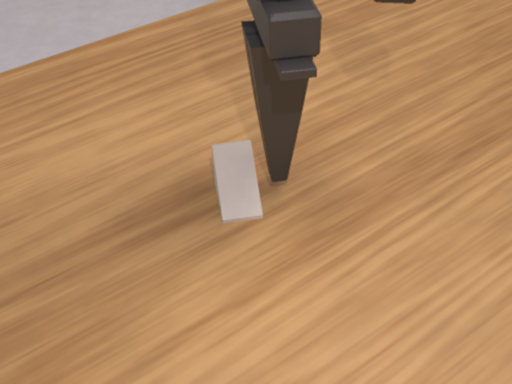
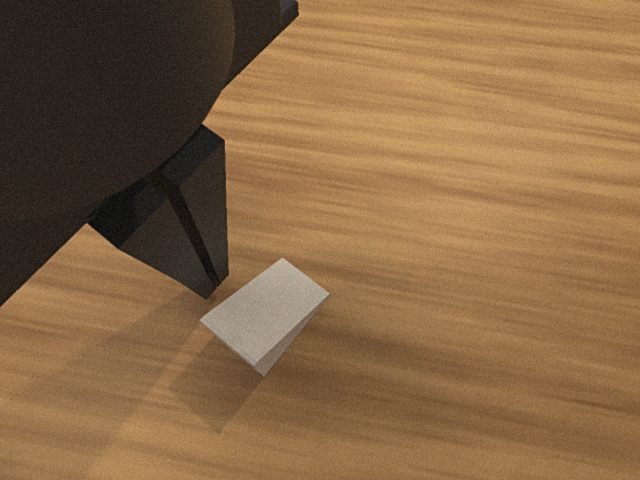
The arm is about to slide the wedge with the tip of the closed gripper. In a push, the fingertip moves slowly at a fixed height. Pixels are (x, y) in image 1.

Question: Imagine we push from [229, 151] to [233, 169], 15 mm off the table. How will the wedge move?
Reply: It slides along with almost no turn.
